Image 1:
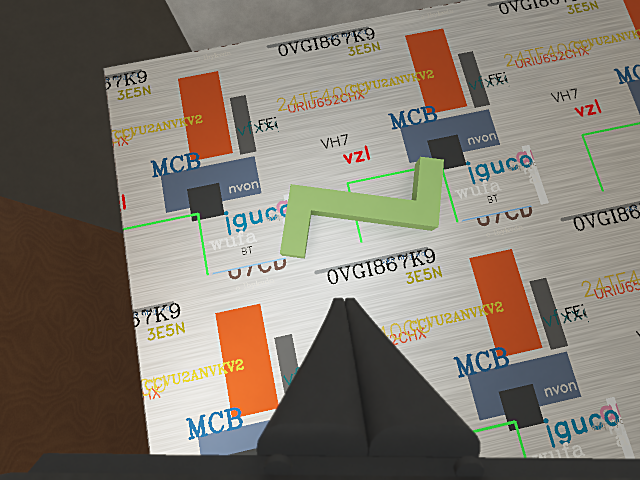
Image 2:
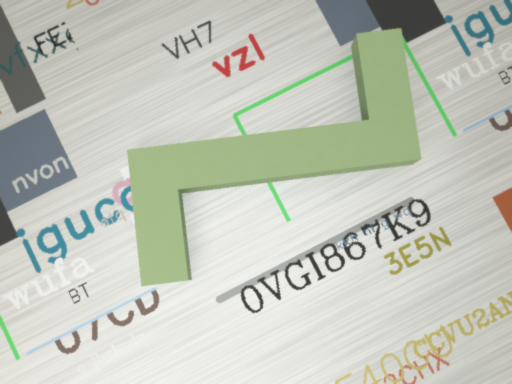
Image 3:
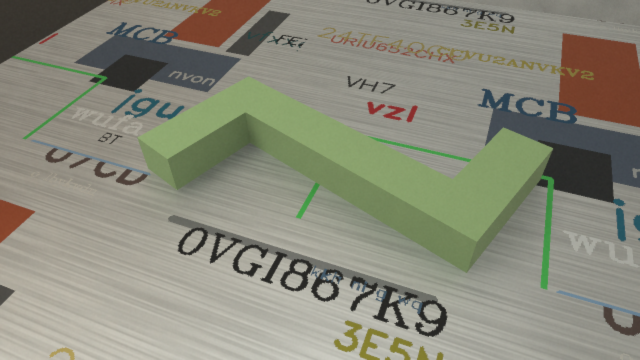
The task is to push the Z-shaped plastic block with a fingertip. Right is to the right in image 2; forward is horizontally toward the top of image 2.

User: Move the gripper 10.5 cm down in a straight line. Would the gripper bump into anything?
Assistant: No
